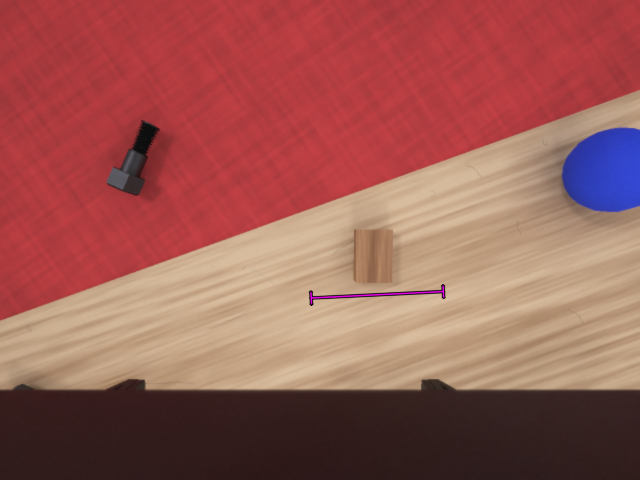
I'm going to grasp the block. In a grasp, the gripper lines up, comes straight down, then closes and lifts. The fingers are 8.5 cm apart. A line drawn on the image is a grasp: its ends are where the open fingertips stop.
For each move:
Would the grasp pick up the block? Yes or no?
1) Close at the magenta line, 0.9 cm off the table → No
